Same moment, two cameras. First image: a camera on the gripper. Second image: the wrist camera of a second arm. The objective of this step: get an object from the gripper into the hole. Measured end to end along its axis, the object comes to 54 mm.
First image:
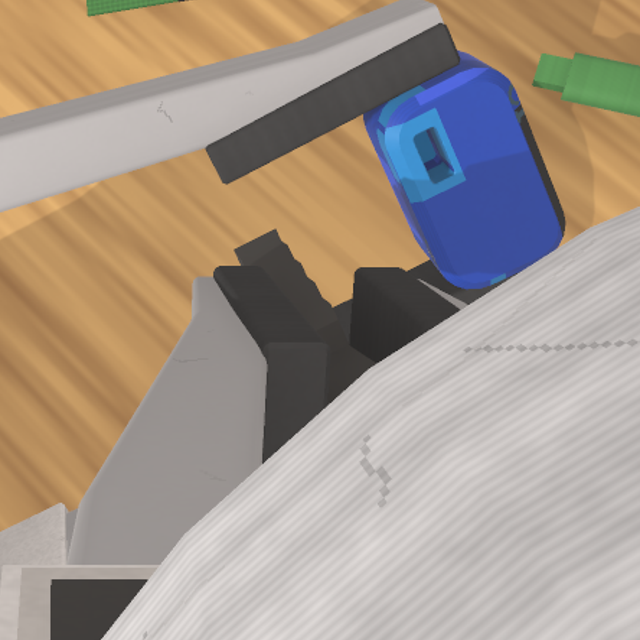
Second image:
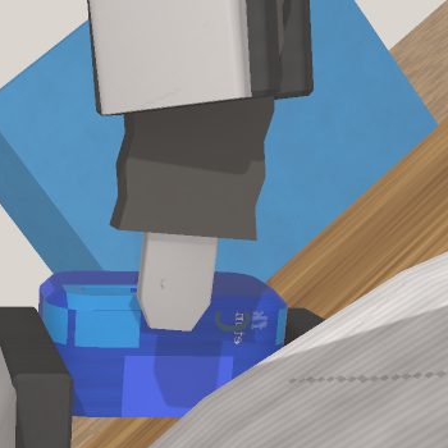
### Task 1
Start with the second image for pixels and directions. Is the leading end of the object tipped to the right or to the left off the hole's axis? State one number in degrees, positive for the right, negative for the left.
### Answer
-3

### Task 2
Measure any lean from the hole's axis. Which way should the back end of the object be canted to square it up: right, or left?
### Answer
It should be canted left.

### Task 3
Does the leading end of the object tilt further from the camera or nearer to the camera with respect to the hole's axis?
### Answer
Nearer

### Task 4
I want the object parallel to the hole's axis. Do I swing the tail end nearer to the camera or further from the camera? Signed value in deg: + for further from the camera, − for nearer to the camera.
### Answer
-5

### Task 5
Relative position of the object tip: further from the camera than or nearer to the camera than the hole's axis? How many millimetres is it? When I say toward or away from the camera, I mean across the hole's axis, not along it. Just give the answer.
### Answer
Nearer, 28 mm

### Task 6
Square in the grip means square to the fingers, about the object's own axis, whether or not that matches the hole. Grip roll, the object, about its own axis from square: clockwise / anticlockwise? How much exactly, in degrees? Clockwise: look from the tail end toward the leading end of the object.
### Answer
Anticlockwise, 28 deg
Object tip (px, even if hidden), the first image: (257, 255)
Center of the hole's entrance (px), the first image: (434, 155)
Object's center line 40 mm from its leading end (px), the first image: (337, 378)
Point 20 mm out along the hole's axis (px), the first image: (476, 195)
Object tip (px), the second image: (169, 328)
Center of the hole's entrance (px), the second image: (112, 289)
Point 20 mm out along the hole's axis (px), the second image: (121, 135)
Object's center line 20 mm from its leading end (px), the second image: (192, 135)
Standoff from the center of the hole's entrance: 2 mm
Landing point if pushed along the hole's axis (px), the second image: (168, 347)
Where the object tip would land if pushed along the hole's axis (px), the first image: (255, 250)

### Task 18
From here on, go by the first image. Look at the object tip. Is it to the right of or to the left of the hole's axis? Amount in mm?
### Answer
Left, 25 mm
